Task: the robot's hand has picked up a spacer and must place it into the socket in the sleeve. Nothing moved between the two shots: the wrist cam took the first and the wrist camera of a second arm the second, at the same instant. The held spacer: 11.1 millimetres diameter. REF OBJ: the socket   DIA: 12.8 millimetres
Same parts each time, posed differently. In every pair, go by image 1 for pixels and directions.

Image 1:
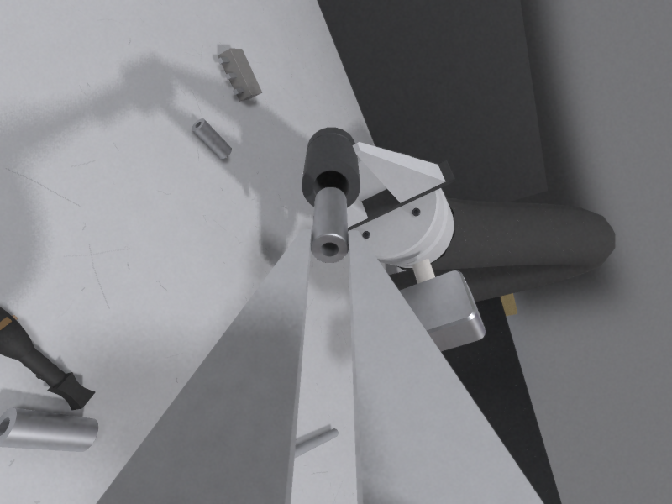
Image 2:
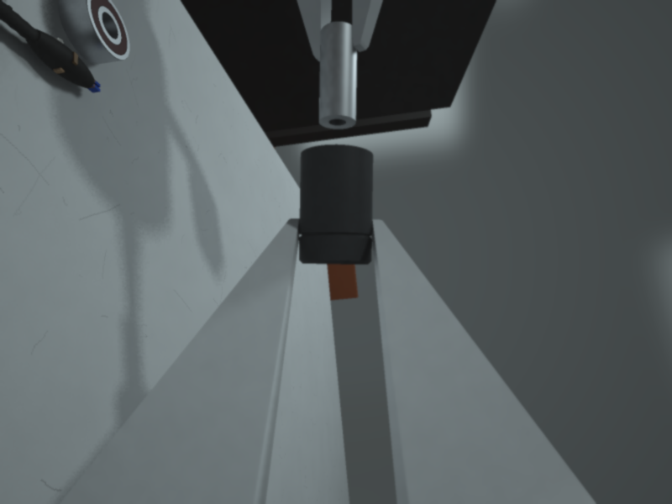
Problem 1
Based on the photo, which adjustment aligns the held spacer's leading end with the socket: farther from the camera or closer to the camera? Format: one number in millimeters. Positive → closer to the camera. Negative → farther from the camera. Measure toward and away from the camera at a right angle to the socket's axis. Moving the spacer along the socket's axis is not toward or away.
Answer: 0
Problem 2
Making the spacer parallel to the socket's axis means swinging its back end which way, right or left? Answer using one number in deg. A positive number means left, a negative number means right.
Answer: 0
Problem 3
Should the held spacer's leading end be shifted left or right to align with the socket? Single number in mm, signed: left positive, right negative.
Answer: 0
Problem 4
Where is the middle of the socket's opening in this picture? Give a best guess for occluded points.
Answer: (331, 187)
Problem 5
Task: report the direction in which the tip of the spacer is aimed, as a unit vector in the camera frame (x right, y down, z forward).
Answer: [0.00, -0.64, 0.77]

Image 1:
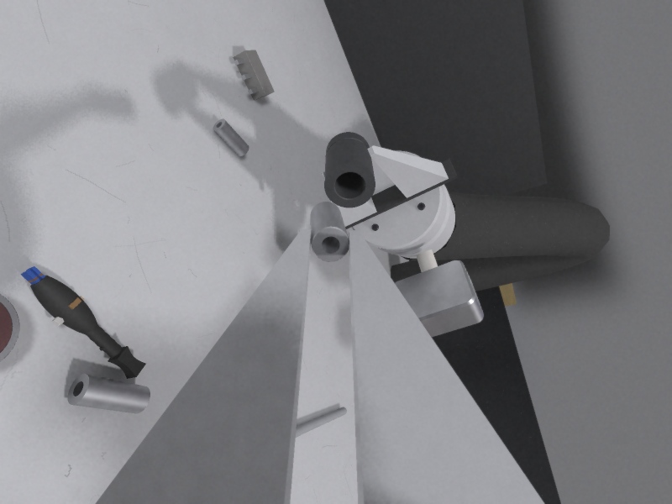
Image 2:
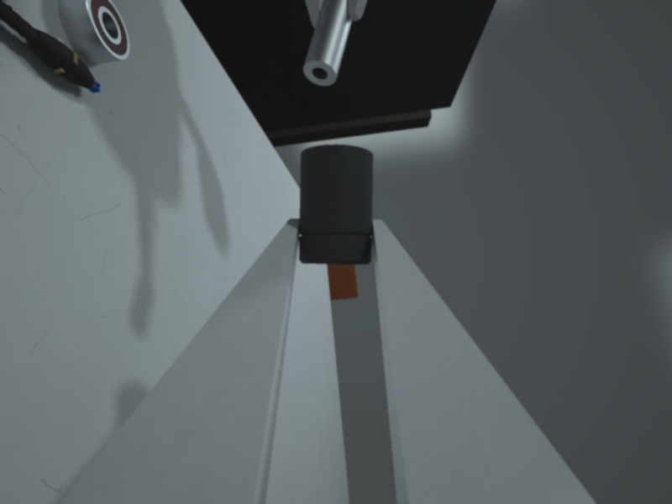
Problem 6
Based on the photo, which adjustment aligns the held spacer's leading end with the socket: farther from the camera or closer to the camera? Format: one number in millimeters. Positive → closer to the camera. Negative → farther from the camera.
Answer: -5
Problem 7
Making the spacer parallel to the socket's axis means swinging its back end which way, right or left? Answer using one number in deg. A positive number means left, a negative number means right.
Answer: 5
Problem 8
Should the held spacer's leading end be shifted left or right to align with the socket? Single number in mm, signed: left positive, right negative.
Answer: -9
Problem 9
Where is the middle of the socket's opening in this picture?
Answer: (349, 186)
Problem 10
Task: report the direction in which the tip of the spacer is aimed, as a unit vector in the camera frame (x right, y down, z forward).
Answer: [-0.08, -0.41, 0.91]

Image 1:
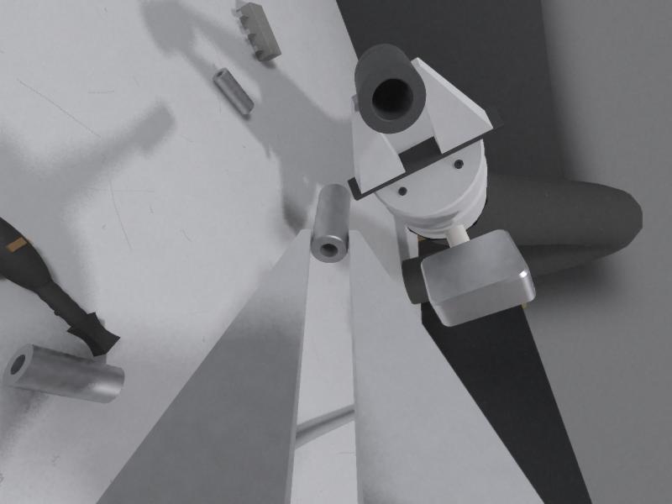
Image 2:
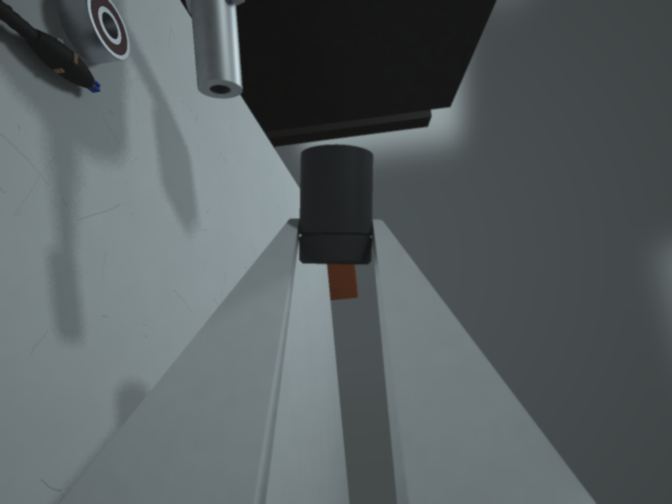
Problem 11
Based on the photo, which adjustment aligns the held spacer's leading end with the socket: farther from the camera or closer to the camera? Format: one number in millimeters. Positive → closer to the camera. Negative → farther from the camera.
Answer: 25
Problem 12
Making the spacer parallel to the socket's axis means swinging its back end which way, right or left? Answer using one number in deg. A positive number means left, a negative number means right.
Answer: -4
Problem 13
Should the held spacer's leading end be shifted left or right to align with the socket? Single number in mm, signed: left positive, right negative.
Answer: -23
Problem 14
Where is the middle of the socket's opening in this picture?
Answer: (391, 100)
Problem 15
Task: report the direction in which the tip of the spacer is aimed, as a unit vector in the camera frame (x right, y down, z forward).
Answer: [0.06, -0.69, 0.72]

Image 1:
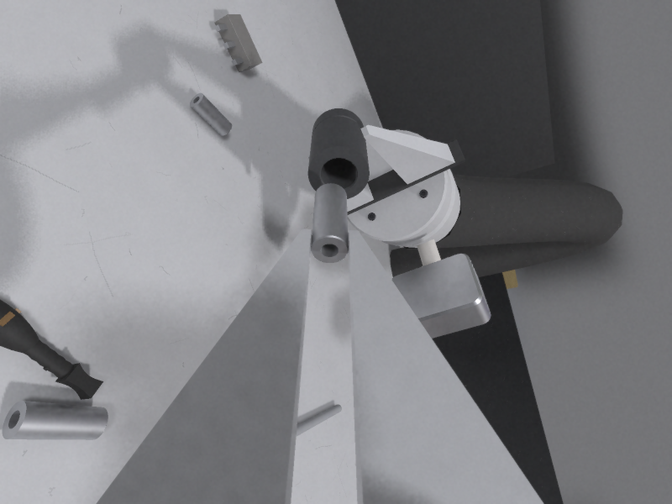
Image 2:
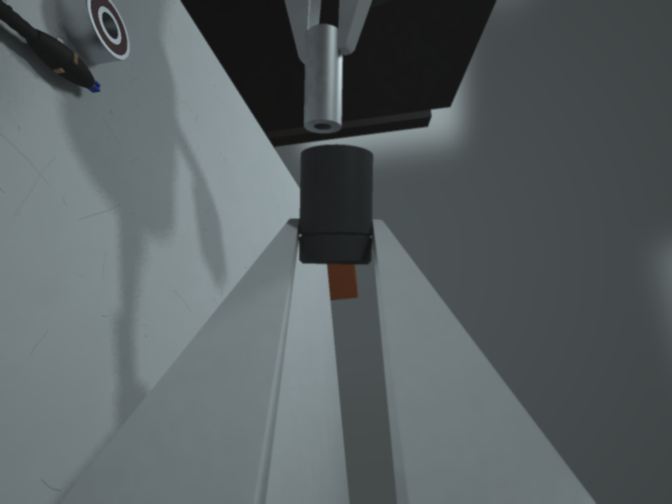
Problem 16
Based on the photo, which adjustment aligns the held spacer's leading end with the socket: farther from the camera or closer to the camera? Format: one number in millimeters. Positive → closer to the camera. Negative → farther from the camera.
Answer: 4
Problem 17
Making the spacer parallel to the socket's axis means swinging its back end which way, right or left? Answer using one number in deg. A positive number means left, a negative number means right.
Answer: 0
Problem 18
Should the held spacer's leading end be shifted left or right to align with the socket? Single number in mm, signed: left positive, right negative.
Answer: -3
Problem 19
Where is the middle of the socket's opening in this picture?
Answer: (338, 174)
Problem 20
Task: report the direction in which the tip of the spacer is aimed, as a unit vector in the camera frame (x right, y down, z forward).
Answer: [0.00, -0.70, 0.72]

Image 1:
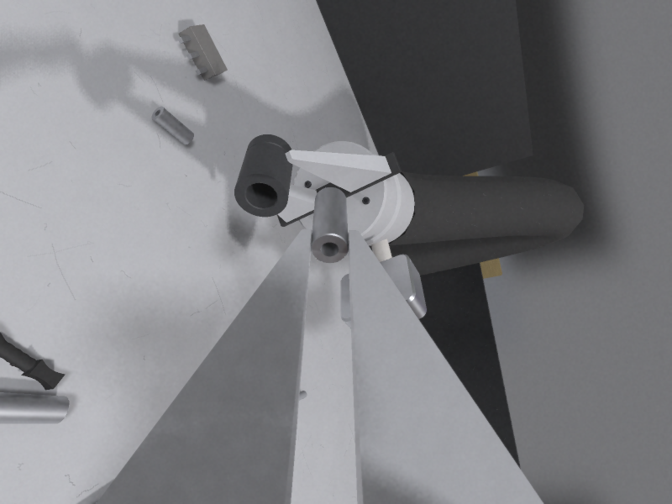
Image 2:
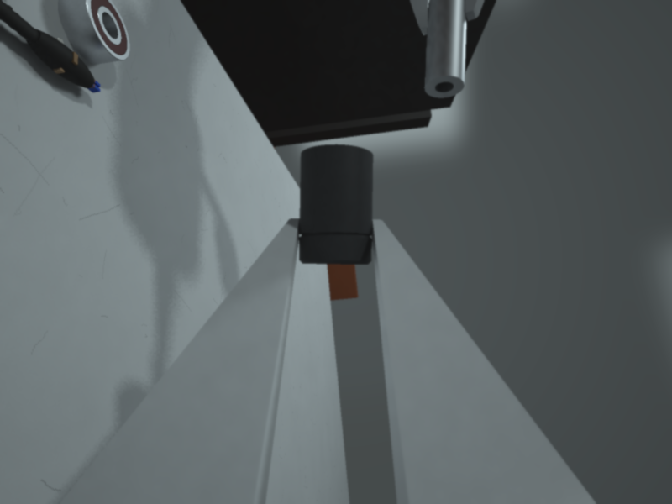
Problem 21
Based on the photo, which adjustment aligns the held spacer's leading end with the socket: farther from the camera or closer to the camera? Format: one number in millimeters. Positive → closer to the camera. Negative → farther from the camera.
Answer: -17
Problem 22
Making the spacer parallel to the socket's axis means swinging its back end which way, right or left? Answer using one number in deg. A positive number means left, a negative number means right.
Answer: -2
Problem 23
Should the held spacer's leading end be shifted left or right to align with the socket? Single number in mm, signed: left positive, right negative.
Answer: 26
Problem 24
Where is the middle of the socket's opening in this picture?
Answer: (261, 196)
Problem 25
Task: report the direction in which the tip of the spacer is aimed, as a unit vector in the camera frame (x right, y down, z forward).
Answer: [0.00, -0.64, 0.77]

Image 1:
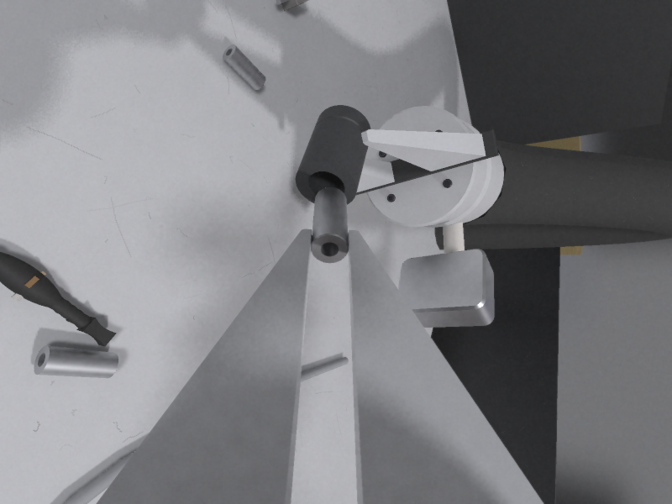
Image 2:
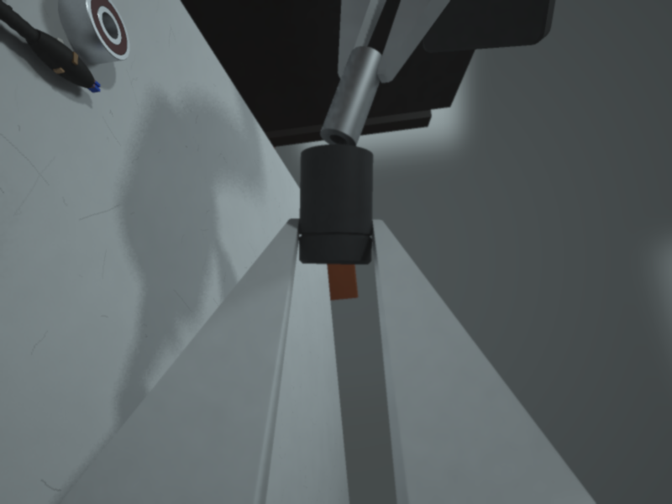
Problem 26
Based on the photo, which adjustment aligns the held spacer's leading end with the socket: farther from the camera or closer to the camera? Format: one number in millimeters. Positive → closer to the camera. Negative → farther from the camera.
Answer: 3
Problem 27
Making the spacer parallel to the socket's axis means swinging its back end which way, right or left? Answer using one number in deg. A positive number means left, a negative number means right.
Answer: 8
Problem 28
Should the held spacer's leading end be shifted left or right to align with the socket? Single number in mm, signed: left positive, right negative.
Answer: 3
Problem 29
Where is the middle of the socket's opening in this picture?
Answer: (325, 186)
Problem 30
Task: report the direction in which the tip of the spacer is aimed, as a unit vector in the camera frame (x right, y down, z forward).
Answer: [0.00, -0.64, 0.77]
